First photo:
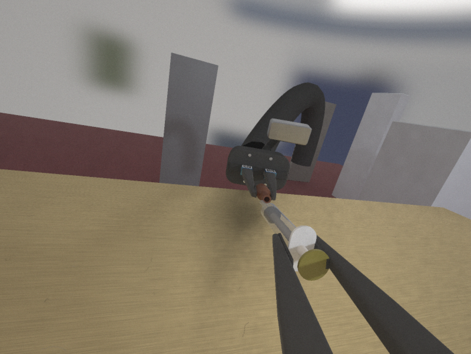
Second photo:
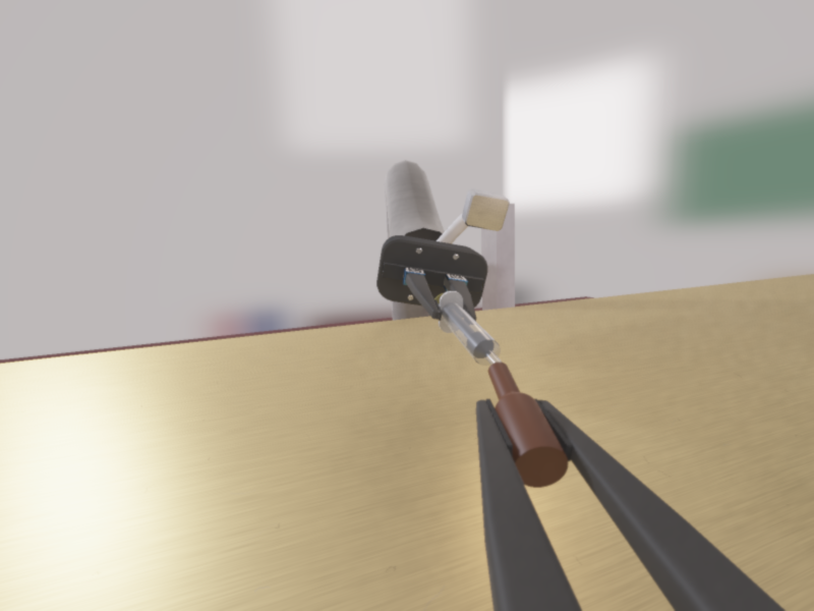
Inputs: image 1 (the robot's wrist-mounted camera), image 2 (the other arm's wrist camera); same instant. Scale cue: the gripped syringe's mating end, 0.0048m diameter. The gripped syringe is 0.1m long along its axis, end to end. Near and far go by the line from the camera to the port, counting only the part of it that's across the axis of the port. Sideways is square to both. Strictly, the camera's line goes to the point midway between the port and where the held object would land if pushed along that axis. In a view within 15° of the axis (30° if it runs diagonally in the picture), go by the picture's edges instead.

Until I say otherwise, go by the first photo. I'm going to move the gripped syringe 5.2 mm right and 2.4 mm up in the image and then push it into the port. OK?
No. Swing the gripped syringe's rear end 9° left and 5° up in the image, pivoting on its tip. Then make that move, and guide it straight in.
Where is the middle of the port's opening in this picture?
(266, 199)
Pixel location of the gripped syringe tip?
(261, 201)
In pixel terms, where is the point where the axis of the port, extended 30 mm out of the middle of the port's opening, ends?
(271, 207)
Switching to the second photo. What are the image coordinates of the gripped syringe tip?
(508, 376)
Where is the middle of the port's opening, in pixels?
(497, 370)
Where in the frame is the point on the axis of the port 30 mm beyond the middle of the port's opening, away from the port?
(483, 337)
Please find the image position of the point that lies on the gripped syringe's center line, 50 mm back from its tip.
(468, 332)
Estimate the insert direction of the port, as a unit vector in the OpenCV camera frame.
[0.00, 0.37, -0.93]
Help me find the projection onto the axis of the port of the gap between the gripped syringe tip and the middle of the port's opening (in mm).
0.5 mm
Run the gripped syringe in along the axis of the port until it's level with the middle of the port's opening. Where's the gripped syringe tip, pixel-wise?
(508, 376)
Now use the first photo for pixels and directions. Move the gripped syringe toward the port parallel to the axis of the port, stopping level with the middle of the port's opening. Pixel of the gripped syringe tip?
(261, 201)
